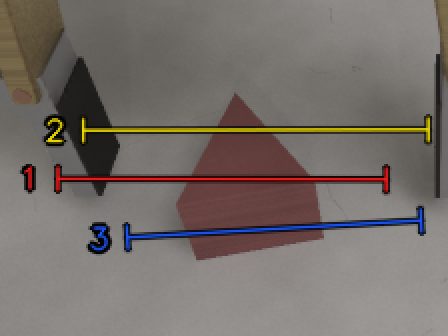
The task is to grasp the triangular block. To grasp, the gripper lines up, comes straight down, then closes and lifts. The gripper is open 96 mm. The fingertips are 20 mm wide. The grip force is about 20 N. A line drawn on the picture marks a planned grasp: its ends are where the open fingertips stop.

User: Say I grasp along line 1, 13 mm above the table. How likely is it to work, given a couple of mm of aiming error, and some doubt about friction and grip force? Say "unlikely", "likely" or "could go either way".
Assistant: likely
